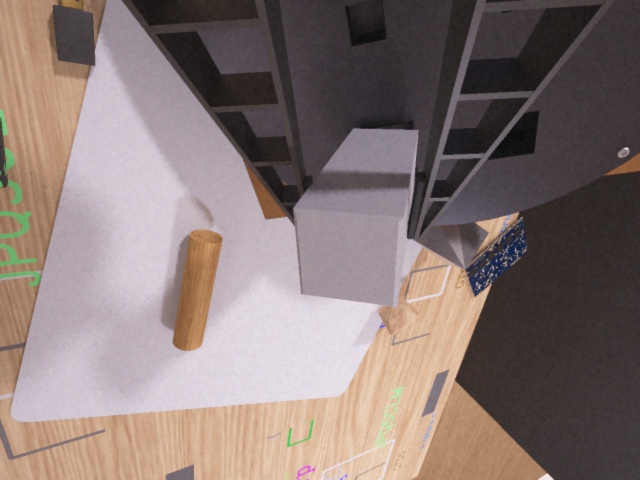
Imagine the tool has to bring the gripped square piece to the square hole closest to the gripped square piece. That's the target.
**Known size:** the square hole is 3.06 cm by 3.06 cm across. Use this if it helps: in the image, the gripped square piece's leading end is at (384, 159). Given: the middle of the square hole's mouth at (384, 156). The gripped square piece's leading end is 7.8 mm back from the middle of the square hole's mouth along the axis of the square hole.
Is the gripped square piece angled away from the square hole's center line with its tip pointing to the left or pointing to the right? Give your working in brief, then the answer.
Tip at (384, 159)
50 mm back along its center line: (368, 201)
If it were straight, that would be at (388, 217)
The difference has a component of 18.1 px to the left
At about 2.63 px/mm, that's 18.1 / 2.63 = 6.9 mm
Its tail end leans asin(6.9 / 50) = 8° that way, so its tip points to the right
Answer: Right

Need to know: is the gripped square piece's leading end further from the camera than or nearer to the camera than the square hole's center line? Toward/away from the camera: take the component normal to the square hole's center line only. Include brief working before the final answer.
Tip at (384, 159), square hole at (384, 156)
Gap along the axis ≈ 7.8 mm
Pushed straight in, it lands at (383, 153)
Its miss has a component of 3.5 px nearer to the camera
Scale that way ≈ 1.81 px/mm
Offset = 3.5 / 1.81 = 1.9 mm
Answer: Nearer

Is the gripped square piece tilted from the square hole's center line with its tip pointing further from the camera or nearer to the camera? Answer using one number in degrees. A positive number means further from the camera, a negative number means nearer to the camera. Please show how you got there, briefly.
Tip at (384, 159)
50 mm back along its center line: (368, 201)
If it were straight, that would be at (388, 217)
The difference has a component of 15.5 px nearer to the camera
At about 2.18 px/mm, that's 15.5 / 2.18 = 7.1 mm
Its tail end leans asin(7.1 / 50) = 8° that way, so its tip points further from the camera
Answer: 8

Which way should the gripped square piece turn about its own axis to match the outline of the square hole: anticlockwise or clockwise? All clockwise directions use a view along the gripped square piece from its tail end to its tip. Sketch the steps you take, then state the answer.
Across its tip, its midline runs from (356, 158) to (413, 161)
Matched to the square hole, that would run from (356, 162) to (413, 156)
So it's rolled about 9° clockwise
Answer: Anticlockwise

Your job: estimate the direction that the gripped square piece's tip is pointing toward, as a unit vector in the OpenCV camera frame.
[0.25, -0.49, 0.83]

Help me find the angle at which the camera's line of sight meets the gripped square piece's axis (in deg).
19 deg

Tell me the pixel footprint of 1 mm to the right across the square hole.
2.0

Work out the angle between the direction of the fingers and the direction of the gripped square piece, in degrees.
64 deg

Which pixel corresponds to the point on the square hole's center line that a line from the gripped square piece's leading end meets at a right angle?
(384, 163)
